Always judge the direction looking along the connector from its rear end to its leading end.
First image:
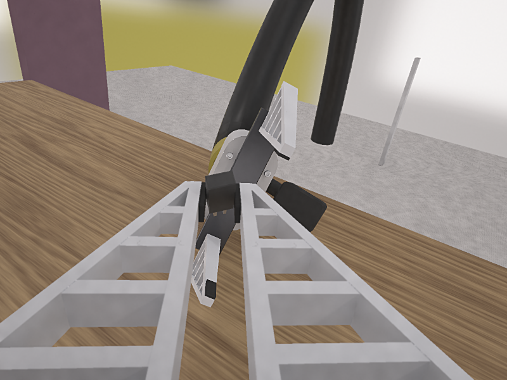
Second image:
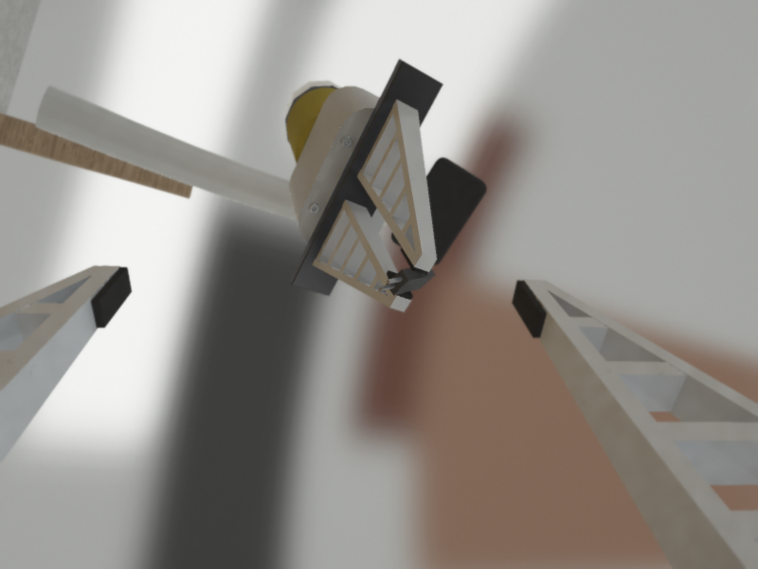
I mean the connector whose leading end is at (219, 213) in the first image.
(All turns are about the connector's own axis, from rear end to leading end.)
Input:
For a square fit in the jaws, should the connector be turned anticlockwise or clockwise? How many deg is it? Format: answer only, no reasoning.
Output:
15° clockwise
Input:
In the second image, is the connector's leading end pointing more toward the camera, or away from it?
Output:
Toward
